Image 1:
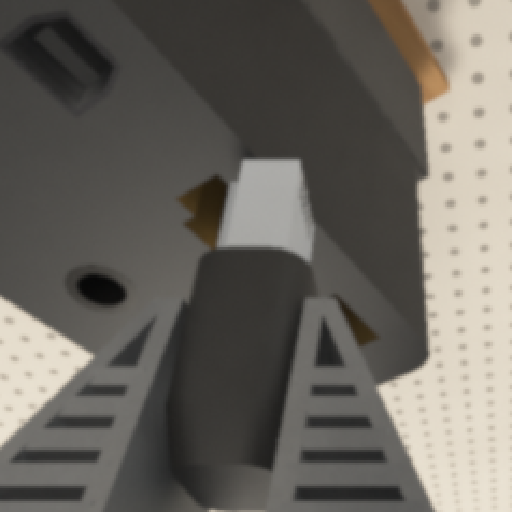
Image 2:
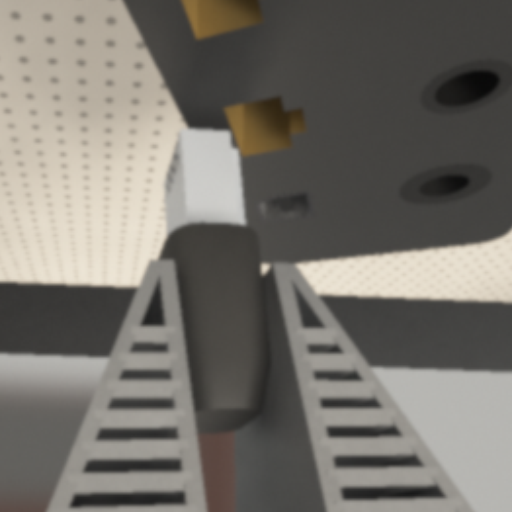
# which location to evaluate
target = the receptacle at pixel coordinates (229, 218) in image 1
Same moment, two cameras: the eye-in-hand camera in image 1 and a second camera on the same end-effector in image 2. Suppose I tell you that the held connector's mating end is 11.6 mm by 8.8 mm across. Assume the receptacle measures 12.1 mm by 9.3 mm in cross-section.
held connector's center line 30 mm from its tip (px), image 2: [209, 361]
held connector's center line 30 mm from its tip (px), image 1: [247, 413]

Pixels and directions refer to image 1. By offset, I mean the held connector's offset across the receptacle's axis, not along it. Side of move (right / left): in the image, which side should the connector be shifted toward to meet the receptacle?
Left

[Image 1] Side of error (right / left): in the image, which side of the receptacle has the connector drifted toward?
Right
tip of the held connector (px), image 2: [194, 157]
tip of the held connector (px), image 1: [280, 195]

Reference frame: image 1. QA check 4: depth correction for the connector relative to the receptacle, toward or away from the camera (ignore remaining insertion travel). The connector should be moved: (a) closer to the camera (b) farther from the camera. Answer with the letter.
b

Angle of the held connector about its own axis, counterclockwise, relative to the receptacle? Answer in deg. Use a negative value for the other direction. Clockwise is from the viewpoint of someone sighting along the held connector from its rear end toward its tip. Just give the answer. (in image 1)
-30

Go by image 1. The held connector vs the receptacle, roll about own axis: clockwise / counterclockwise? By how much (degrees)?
clockwise, 30°
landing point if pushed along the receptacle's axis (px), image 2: [194, 143]
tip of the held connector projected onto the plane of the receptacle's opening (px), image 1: [282, 185]
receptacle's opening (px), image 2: [260, 128]
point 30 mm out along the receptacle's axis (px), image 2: [257, 349]
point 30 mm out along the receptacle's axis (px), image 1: [190, 406]

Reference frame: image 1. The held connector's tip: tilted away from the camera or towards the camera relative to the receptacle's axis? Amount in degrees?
towards, 9°

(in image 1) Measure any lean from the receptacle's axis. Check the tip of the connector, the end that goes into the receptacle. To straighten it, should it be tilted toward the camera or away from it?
Away from it

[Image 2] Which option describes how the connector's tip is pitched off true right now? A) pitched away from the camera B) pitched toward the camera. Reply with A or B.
A

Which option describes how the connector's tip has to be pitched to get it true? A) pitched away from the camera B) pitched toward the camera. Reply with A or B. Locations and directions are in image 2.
B
